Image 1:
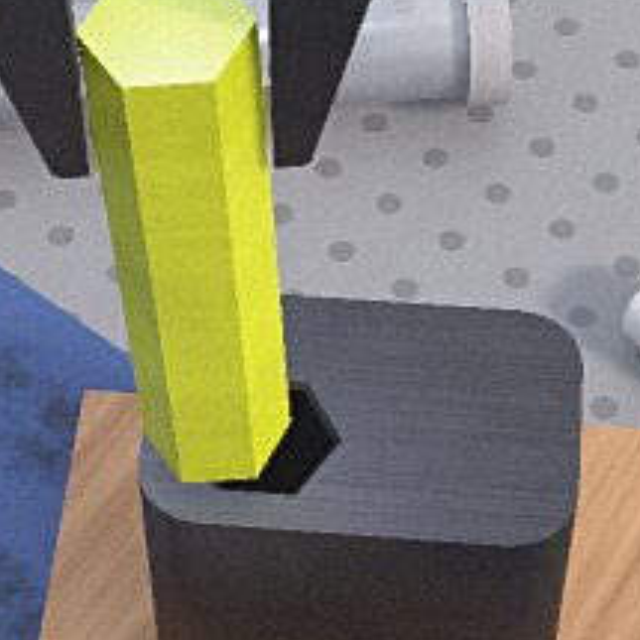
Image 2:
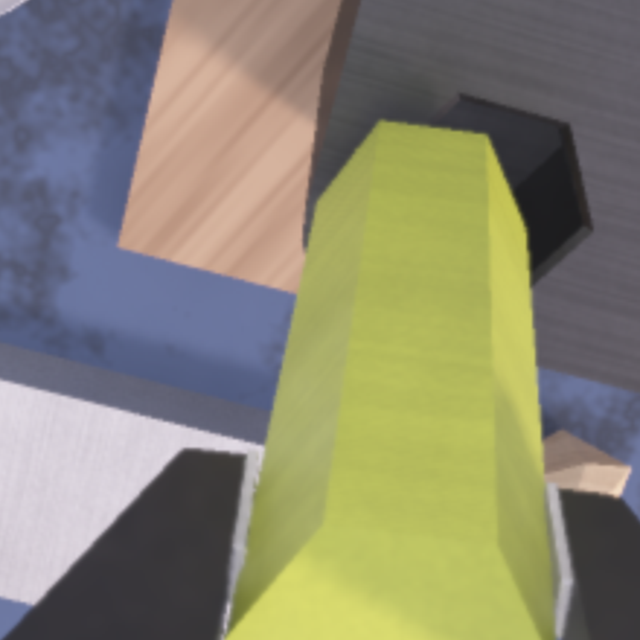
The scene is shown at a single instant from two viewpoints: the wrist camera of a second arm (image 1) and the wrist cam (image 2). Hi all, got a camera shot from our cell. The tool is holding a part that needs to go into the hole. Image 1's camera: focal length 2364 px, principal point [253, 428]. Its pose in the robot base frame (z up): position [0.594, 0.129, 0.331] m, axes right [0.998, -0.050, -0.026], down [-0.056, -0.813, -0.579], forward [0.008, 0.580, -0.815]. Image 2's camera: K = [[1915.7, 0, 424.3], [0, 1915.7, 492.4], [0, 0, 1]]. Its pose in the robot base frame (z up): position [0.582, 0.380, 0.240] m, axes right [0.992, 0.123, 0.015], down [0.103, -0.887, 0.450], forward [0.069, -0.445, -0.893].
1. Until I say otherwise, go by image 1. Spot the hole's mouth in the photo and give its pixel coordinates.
[262, 435]
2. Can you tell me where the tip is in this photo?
[217, 427]
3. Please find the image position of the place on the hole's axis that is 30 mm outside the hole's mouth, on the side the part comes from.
[256, 302]
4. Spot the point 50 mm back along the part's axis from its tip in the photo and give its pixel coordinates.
[188, 197]
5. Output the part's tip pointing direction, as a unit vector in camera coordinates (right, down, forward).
[0.06, 0.56, 0.83]
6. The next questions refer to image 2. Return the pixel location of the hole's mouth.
[485, 201]
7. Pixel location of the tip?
[421, 215]
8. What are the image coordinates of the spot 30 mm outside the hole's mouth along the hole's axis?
[500, 313]
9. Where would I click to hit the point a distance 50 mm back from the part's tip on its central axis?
[406, 442]
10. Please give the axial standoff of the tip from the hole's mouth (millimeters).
3.7 mm
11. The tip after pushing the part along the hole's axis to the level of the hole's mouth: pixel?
[421, 203]
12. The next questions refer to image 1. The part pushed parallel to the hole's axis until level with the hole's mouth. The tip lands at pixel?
[218, 442]
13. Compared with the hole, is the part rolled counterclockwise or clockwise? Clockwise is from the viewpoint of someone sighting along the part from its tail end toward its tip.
Counterclockwise
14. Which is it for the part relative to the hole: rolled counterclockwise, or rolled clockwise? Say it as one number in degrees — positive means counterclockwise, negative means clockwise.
9
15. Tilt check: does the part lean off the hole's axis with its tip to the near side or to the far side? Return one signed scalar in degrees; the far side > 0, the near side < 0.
1
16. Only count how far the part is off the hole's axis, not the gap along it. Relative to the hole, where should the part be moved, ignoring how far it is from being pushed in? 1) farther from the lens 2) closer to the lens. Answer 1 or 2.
1
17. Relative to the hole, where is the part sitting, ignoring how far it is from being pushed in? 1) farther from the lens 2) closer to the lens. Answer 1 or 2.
2
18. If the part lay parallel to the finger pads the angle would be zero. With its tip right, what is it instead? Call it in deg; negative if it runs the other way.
2
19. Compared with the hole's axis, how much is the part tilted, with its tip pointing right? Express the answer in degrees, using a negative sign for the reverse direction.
2
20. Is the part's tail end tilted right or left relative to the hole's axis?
Left
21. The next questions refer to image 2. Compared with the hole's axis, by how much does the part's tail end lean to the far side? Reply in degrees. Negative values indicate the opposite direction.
1
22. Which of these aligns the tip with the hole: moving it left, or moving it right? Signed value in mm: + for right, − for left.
6.3
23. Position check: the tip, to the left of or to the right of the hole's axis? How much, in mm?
Left, 6.3 mm
